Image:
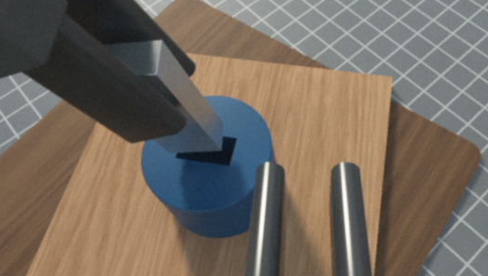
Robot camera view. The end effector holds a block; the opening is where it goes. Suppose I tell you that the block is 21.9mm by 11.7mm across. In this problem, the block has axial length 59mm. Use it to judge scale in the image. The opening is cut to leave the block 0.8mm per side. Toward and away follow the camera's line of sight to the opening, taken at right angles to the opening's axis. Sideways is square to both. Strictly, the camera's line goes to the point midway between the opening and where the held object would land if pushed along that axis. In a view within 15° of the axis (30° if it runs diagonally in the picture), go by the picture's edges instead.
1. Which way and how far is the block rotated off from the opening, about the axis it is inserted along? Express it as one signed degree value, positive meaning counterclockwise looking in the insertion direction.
+9°

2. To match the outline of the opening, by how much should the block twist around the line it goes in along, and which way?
Clockwise, 9°.

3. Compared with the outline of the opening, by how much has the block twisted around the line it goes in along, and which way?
Anticlockwise, 9°.

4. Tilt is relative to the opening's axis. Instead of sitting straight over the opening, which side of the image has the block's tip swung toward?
Right

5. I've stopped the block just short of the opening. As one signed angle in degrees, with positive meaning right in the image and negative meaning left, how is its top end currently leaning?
-8°

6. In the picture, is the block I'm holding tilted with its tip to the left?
No

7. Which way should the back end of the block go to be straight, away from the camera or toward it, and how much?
Away from the camera, 2 degrees.

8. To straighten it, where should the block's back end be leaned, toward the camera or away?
It should be leaned away from the camera.

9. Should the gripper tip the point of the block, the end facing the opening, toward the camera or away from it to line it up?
Toward the camera

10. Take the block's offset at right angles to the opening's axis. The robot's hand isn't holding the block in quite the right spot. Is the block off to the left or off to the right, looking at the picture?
It's off to the left.

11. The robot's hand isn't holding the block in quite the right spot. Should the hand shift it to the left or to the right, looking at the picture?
It should shift it to the right.

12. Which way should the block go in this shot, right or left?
It should go right.

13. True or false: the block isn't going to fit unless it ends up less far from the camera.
True

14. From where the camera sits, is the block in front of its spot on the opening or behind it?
behind
